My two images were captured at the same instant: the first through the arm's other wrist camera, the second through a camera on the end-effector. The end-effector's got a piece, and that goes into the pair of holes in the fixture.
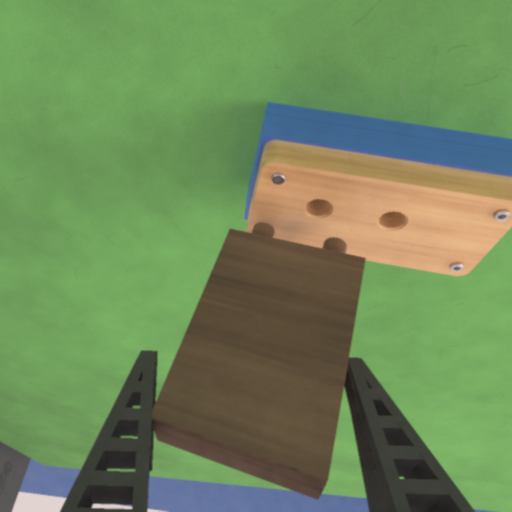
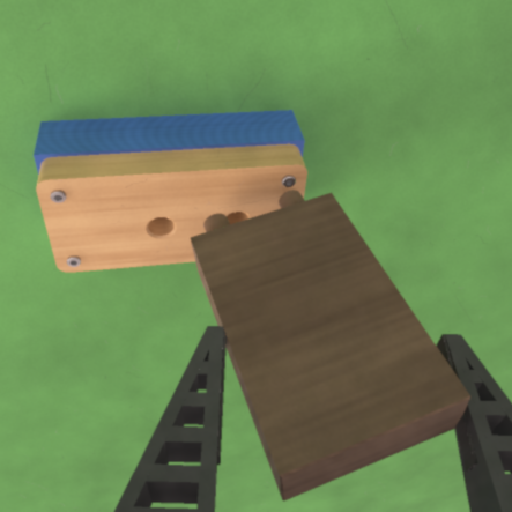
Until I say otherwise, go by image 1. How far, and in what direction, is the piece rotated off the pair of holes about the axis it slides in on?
8.1 degrees counterclockwise
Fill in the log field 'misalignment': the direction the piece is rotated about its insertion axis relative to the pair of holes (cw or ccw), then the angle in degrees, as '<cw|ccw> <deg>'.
ccw 8.1
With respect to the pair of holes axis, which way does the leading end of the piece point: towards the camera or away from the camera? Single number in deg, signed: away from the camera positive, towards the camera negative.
4.2
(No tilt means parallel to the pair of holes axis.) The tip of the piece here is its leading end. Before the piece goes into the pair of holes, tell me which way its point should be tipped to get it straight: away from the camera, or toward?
Toward
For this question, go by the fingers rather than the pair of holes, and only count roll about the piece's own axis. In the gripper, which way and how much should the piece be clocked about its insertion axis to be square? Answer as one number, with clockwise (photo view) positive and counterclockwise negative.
7.7°
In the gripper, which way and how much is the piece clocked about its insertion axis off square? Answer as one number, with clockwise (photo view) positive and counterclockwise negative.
-7.7°
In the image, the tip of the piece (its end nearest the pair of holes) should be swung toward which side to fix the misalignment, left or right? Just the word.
left
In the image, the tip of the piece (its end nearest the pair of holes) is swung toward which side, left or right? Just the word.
right
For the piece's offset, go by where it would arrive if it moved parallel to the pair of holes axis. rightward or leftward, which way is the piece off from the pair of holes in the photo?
leftward
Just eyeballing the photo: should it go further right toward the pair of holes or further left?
It should go further right.
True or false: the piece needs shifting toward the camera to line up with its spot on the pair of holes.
True
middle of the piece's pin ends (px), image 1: (299, 236)
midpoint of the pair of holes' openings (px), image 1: (355, 215)
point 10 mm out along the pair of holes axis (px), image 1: (356, 239)
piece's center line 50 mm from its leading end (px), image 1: (259, 369)
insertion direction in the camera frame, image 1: [0.18, -0.77, 0.61]
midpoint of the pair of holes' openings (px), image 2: (199, 225)
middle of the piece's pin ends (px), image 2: (252, 209)
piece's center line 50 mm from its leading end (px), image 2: (325, 351)
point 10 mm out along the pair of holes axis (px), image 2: (202, 248)
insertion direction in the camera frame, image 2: [-0.16, -0.65, 0.74]
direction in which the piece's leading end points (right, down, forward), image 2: [-0.34, -0.65, 0.68]
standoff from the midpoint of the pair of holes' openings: 4.6 mm
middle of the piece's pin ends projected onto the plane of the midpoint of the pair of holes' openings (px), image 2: (250, 199)
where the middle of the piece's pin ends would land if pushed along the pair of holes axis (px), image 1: (299, 225)
